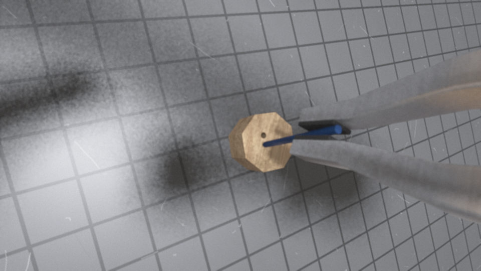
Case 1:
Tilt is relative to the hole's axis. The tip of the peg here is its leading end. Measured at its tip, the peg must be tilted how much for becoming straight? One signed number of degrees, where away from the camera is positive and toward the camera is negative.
+2°
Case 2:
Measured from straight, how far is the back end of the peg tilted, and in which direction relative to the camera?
2°, away from the camera
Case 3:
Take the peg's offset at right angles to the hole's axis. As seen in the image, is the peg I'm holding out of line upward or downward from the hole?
downward
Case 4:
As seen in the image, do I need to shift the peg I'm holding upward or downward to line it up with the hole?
upward
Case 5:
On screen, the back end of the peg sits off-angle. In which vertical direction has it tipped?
Up
